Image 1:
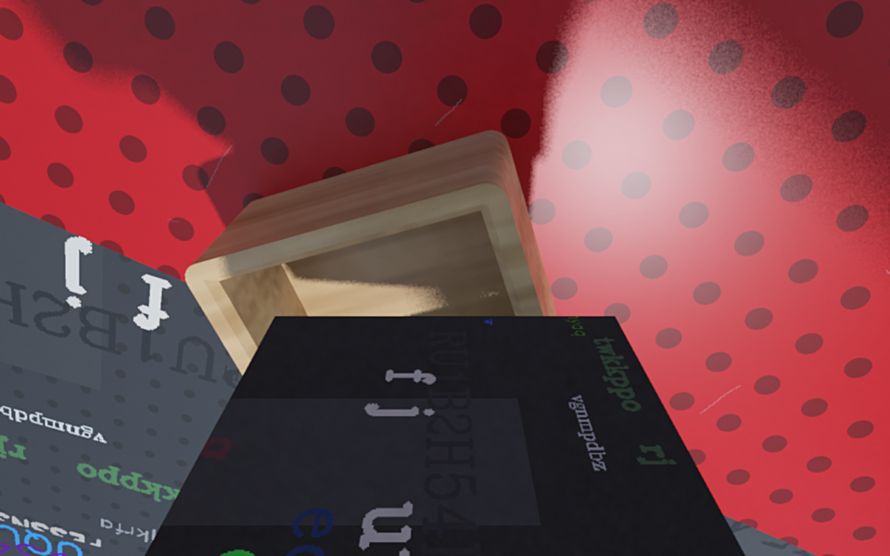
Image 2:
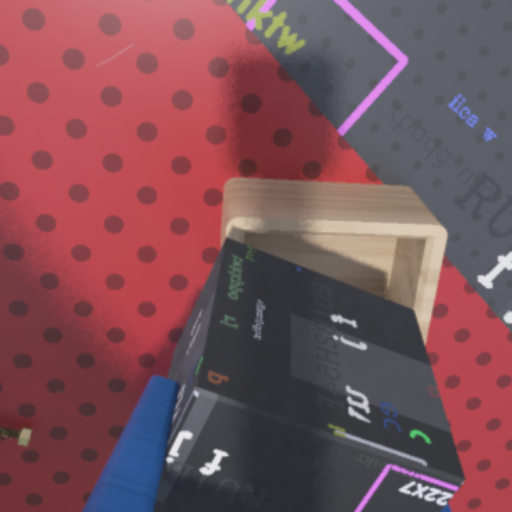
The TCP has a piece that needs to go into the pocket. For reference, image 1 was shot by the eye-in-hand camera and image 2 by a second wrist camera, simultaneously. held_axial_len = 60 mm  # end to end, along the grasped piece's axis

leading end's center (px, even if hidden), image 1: [444, 413]
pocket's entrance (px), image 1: [379, 336]
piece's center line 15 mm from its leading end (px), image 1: [444, 469]
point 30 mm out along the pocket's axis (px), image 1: [348, 432]
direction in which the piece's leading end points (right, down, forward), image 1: [0.00, -0.41, 0.91]
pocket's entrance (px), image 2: [330, 298]
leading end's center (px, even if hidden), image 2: [292, 328]
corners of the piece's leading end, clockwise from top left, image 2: [228, 238], [410, 309], [348, 407], [178, 347]
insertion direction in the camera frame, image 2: [-0.11, -0.36, 0.93]
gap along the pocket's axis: 24.7 mm
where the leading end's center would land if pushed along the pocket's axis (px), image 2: [283, 285]
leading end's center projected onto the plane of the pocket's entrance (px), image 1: [455, 336]

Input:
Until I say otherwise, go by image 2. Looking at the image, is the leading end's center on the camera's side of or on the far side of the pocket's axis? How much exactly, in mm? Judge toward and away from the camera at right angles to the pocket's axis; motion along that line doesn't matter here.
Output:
9.7 mm to the camera's side

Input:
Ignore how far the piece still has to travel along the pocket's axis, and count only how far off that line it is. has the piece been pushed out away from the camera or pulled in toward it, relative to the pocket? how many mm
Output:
pulled in toward the camera, 9.7 mm

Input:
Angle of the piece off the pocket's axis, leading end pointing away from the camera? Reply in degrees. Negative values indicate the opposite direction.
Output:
-1

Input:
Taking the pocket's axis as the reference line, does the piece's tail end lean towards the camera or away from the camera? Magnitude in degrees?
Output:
1° away

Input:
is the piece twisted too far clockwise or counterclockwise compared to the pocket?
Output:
clockwise

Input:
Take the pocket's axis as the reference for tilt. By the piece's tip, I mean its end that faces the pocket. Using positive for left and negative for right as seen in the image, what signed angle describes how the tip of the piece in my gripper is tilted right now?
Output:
-8°

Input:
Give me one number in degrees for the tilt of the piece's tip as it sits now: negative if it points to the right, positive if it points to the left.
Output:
-8°

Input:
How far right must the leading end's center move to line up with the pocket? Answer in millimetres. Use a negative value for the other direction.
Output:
14.1
